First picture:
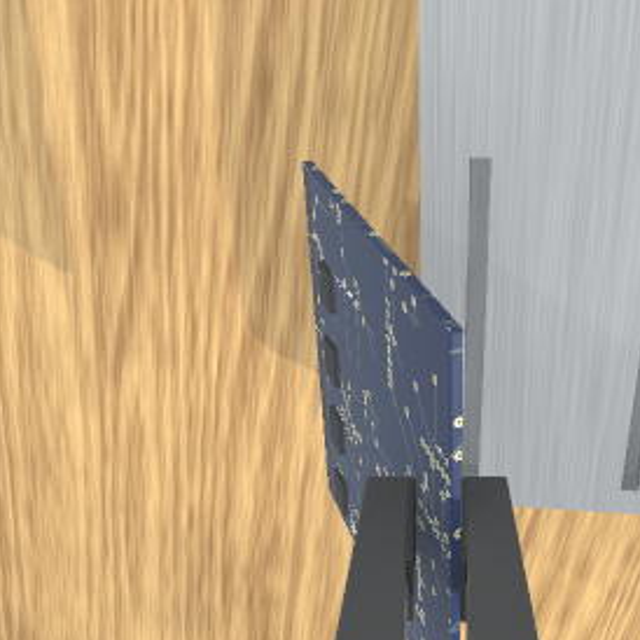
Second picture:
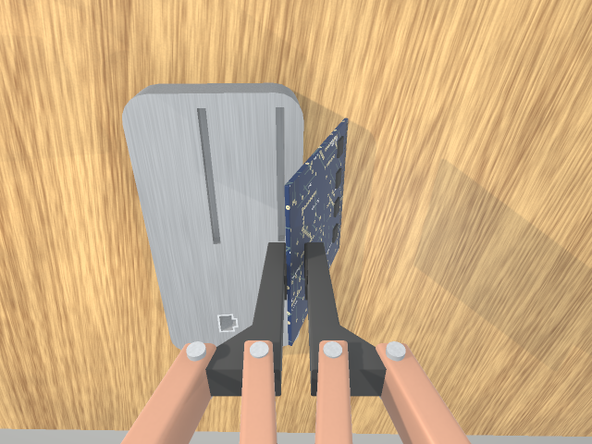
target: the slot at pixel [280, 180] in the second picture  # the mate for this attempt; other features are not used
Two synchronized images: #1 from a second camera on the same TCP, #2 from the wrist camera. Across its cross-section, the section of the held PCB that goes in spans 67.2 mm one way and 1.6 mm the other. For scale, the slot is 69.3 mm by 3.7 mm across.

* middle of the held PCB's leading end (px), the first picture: (320, 340)
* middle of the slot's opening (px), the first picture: (474, 336)
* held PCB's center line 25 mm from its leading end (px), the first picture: (360, 405)
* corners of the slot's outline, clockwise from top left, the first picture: (470, 157), (491, 158), (478, 481), (460, 480)
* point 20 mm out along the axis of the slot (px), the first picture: (468, 391)
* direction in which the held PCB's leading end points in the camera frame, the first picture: [-0.36, -0.50, 0.79]
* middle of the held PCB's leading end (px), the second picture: (341, 188)
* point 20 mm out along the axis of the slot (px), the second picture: (283, 199)
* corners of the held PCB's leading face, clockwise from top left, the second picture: (344, 120), (348, 121), (339, 245), (336, 244)
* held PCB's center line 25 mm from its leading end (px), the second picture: (326, 214)
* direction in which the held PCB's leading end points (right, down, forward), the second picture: [0.36, -0.50, 0.79]
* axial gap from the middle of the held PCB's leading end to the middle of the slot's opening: 7.5 mm
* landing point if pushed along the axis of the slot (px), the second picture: (339, 182)
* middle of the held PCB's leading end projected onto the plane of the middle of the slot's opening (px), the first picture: (327, 321)
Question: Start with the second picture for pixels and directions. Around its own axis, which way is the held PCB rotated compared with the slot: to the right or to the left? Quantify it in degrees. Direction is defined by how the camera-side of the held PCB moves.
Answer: 1° left
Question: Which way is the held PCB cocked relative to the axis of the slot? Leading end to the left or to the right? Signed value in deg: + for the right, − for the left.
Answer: +25
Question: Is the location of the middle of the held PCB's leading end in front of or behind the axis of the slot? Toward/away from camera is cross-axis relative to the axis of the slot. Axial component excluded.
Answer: behind
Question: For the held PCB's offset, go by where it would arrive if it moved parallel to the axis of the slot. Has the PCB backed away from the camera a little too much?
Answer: Yes
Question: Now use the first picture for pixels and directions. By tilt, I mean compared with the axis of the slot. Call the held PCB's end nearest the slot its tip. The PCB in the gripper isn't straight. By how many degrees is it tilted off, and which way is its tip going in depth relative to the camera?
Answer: 8°, tip away from the camera
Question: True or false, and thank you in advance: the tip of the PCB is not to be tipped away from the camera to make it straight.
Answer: True
